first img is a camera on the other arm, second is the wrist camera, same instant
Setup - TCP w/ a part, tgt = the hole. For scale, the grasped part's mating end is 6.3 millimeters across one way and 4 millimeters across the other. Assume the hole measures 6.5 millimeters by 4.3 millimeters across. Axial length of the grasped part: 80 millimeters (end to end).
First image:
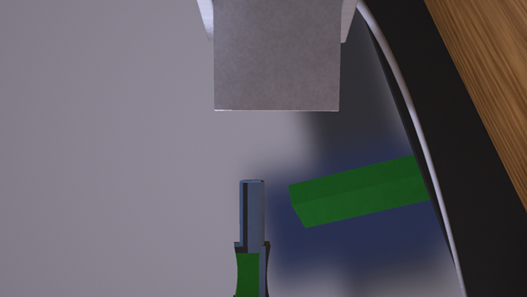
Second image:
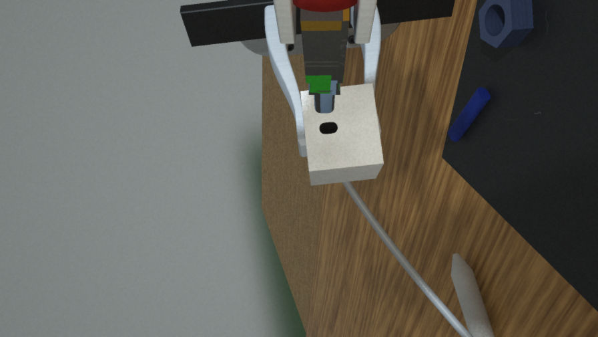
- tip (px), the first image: (252, 181)
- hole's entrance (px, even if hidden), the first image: (257, 108)
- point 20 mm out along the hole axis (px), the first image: (257, 188)
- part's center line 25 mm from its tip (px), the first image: (252, 278)
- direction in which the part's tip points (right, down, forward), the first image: [0.00, -0.99, -0.12]
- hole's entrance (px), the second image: (328, 128)
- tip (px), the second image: (324, 107)
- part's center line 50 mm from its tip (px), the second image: (324, 31)
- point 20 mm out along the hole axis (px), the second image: (329, 109)
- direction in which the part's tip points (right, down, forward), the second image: [0.05, 0.21, 0.98]
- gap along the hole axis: 17.7 mm
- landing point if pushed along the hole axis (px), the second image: (324, 124)
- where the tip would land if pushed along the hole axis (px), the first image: (252, 108)
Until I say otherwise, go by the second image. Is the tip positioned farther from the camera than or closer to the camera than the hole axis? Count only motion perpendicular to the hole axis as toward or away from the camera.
farther
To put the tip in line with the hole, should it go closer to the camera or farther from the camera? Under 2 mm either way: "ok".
ok
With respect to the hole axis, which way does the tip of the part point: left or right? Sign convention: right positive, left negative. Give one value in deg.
0
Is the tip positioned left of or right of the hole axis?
left
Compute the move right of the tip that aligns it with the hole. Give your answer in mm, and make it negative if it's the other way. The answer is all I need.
1.5
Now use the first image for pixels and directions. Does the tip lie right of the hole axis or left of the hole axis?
left
